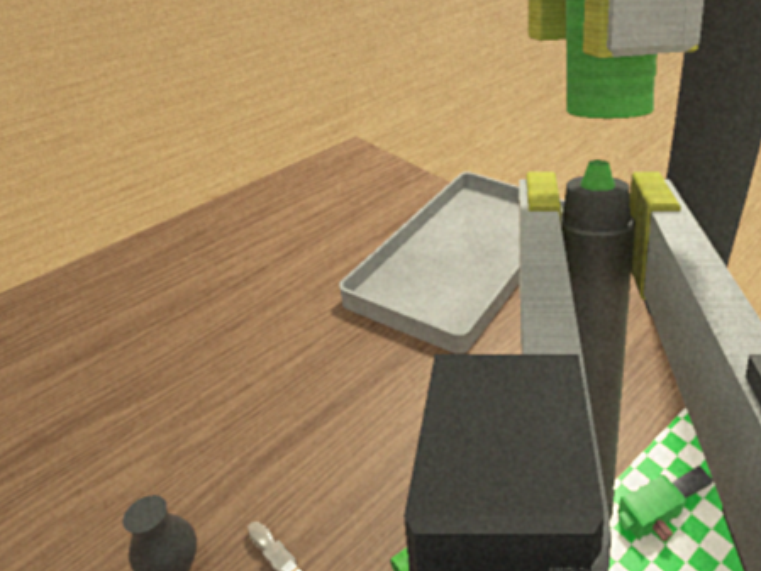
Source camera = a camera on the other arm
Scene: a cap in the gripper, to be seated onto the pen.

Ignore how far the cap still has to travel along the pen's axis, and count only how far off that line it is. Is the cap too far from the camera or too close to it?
Too far from the camera, by 4.4 mm.
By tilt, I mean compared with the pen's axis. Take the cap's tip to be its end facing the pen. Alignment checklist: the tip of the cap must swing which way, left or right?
left
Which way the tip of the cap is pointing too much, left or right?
It points too much to the right.
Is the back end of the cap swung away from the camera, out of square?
Yes
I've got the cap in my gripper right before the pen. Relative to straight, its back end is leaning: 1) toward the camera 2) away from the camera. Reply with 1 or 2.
2
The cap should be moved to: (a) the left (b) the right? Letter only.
a
